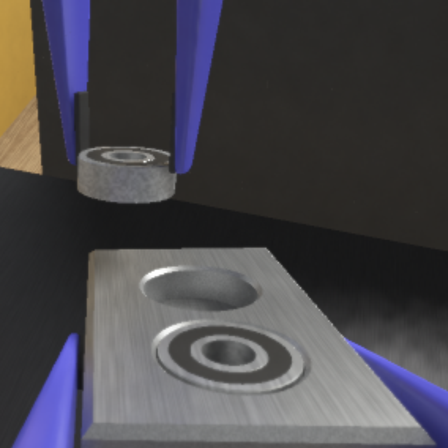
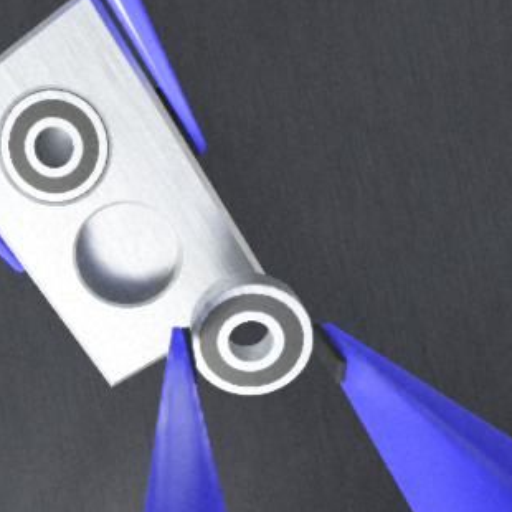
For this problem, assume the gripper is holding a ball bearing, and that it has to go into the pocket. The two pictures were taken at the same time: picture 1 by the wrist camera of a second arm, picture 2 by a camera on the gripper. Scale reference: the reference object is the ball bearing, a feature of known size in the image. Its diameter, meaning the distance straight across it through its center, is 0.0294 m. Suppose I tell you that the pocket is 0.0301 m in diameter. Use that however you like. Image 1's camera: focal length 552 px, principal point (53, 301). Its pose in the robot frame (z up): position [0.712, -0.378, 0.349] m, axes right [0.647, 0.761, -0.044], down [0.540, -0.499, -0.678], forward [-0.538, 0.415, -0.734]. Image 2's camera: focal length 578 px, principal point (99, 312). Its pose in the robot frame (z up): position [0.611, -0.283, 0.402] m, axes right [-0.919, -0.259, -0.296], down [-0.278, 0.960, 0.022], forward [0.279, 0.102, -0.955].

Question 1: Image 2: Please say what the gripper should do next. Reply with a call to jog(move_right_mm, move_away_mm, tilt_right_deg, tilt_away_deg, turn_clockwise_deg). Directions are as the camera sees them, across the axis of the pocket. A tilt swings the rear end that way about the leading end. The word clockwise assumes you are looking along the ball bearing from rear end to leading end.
jog(-27.1, -20.6, 4, 1, 0)
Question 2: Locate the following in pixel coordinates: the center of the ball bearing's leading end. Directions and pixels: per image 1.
(125, 189)
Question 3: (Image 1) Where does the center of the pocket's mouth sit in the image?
(199, 286)
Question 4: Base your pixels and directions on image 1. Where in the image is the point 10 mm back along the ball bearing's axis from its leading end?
(127, 156)
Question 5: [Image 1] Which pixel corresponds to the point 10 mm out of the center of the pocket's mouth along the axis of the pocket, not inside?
(202, 251)
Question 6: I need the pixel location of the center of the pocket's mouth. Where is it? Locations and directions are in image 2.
(127, 256)
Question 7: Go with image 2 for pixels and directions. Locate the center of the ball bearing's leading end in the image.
(246, 326)
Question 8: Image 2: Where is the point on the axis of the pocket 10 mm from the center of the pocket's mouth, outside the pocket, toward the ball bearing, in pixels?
(126, 265)
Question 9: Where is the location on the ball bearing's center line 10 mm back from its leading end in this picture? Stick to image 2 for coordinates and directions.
(250, 341)
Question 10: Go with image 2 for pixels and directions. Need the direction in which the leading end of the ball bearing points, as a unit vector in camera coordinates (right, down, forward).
[0.14, -0.35, 0.93]
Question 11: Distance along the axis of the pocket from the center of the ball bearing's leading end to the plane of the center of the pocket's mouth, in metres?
0.020 m
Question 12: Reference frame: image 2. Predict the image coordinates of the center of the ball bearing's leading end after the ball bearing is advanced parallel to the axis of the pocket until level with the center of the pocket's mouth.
(234, 300)
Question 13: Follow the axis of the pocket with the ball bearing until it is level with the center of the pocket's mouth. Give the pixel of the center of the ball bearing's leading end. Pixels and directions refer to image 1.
(124, 252)
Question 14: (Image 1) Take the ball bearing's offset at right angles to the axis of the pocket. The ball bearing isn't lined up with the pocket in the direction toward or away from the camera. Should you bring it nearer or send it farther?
Nearer
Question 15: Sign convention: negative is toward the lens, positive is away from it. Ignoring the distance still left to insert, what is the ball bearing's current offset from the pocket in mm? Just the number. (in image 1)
26
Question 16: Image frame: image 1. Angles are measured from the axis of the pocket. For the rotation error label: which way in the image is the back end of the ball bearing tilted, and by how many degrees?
Right, 3.6°
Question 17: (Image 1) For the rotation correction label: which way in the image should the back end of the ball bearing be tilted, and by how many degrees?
Left, 3.6°
